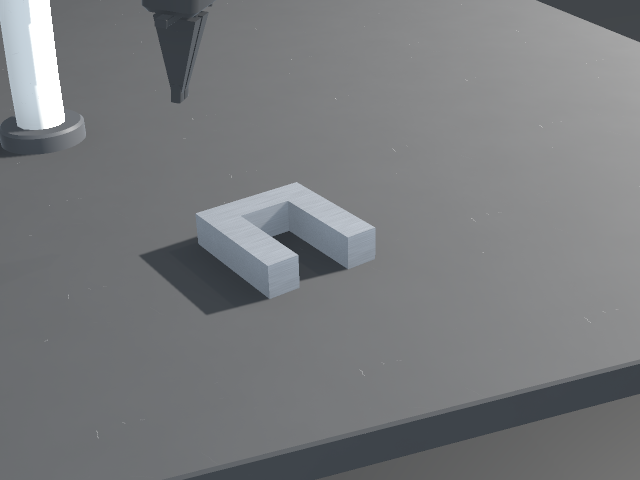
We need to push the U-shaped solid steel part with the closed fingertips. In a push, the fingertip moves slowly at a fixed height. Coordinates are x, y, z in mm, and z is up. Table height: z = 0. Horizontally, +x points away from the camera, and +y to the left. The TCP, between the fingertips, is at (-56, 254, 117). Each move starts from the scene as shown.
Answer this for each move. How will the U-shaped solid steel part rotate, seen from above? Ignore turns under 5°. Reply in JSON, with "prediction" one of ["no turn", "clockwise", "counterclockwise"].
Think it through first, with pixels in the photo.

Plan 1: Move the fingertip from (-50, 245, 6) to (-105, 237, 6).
Center of mass: (279, 232)
Path: (203, 217) to (204, 246)
Looking along the push, its line passes 62 mm right of the center of mass.
Pushing on the right turns it counterclockwise.
Answer: {"prediction": "counterclockwise"}

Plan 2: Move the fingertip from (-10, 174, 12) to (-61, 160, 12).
Center of mass: (279, 232)
Path: (285, 190) to (299, 214)
Looking along the push, its line passes 25 mm left of the center of mass.
Pushing on the left turns it clockwise.
Answer: {"prediction": "clockwise"}
